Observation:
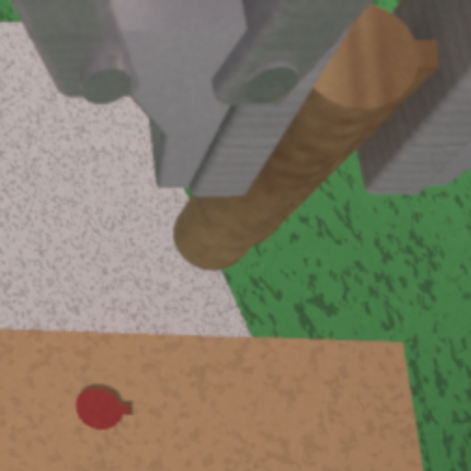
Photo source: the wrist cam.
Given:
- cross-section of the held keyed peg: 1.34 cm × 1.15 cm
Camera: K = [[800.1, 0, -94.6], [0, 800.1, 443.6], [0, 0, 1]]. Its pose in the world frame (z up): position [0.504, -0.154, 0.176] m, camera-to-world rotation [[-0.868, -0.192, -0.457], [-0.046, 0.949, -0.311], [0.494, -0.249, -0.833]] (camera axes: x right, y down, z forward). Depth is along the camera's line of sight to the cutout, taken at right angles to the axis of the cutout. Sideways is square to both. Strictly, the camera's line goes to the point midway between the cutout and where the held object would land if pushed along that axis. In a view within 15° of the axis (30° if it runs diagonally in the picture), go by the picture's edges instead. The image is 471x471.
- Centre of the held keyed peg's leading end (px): (211, 234)
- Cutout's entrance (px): (99, 406)
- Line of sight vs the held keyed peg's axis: 30°
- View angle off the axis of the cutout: 24°
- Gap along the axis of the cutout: 78.2 mm
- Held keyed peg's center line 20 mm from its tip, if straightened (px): (265, 146)
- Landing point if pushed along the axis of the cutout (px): (100, 414)
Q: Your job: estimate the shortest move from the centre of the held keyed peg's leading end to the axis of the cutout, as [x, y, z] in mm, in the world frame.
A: [0.0, -1.9, 0.0]
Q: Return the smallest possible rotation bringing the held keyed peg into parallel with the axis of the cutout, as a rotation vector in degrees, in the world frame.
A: [8, -1, -5]
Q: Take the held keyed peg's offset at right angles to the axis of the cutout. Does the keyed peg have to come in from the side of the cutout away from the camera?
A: No
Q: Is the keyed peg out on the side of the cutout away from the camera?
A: No
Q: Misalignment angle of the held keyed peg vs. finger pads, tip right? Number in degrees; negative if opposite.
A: 1
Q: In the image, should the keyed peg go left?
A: Yes
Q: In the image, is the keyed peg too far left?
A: No
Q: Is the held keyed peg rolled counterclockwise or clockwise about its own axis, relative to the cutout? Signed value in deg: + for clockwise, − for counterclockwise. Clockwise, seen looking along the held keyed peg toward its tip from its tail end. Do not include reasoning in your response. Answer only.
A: -2
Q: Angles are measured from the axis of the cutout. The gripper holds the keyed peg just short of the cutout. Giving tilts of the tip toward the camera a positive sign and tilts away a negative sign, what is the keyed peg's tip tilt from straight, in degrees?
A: -8°
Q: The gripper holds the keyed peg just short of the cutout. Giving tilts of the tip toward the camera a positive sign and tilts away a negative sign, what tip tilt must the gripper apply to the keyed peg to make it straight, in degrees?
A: +8°
